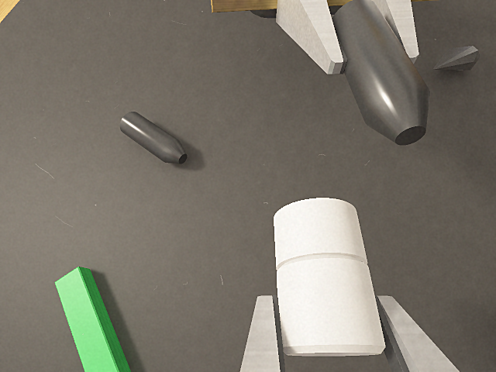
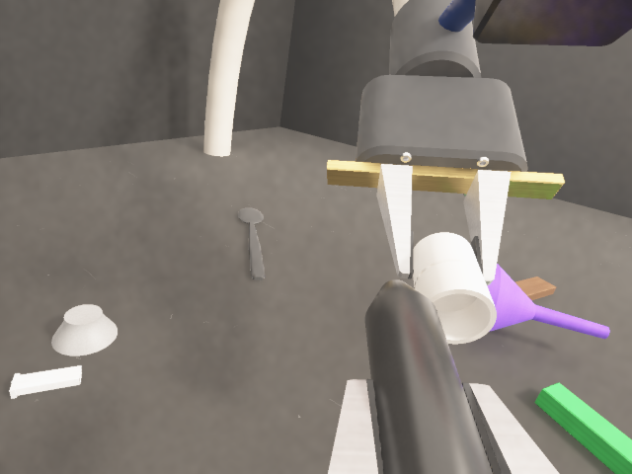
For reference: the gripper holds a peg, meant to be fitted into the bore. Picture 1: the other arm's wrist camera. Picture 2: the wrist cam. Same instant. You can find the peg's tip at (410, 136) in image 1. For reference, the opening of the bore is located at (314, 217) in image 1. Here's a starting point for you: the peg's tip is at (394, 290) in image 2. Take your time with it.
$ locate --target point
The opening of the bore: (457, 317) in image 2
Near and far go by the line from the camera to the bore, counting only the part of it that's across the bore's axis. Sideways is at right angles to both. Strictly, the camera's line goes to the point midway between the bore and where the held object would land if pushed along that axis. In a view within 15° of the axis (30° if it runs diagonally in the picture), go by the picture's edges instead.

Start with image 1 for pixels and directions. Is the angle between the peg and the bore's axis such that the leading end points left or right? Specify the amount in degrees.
Right, 5°

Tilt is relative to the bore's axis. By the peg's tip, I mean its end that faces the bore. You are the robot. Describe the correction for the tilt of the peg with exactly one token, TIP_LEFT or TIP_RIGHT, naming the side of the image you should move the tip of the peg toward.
TIP_LEFT
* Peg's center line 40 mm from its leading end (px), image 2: (423, 422)
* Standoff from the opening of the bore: 15 mm

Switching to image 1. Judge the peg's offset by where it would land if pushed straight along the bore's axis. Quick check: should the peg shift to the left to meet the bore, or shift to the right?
It should shift to the left.
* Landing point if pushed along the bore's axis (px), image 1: (427, 180)
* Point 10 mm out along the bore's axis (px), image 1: (310, 190)
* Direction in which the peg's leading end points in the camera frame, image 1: [0.10, 0.85, -0.52]
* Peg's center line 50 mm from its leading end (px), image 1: (357, 33)
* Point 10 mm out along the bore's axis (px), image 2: (462, 339)

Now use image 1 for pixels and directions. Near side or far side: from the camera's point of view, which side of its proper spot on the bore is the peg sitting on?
Near side
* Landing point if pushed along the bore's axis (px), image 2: (392, 260)

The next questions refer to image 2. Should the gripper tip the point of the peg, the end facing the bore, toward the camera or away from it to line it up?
Away from it
